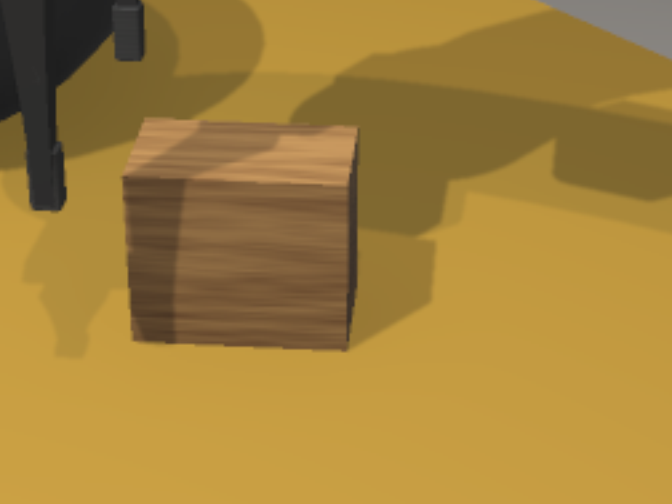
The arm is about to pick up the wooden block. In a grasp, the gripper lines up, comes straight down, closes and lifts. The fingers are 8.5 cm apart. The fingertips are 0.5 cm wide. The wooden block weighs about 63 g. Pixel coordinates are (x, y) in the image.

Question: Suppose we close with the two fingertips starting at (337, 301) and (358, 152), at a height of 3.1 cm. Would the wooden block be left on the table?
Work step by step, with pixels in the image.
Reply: Way in: clear.
The fingers overlap it by 1.9 cm from their tips.
Width at the pads: 3.5 cm
Once gripped, the pads press on it head-on.
Weight: about 63 g
Center of mass: (245, 233), 2.9 cm horizontally from the middle of where it's gripped
The pads can hold that.
Answer: No.
